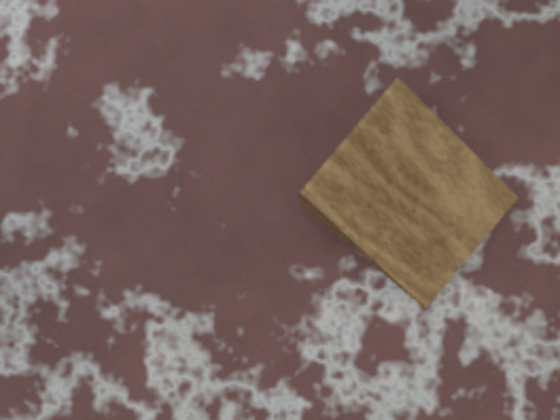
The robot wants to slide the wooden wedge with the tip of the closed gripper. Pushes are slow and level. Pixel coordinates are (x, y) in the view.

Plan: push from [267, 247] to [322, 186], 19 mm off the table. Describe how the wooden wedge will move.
It slides, and turns clockwise by about 15° (seen from above).
